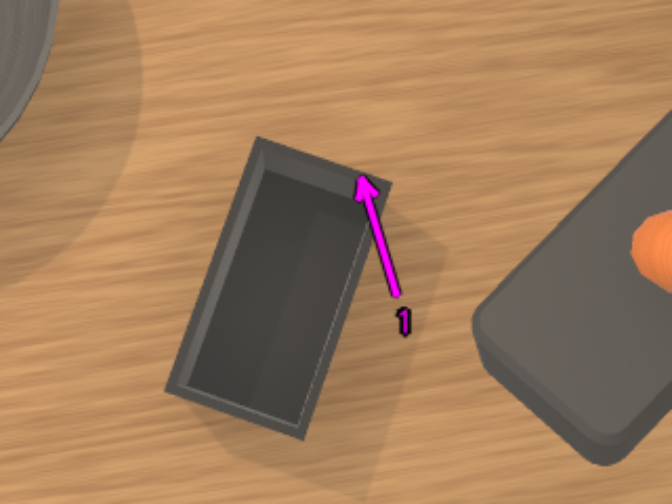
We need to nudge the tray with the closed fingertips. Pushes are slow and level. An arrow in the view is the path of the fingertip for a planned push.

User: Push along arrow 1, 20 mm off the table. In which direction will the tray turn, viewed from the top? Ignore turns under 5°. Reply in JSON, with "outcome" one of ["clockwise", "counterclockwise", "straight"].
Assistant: {"outcome": "counterclockwise"}
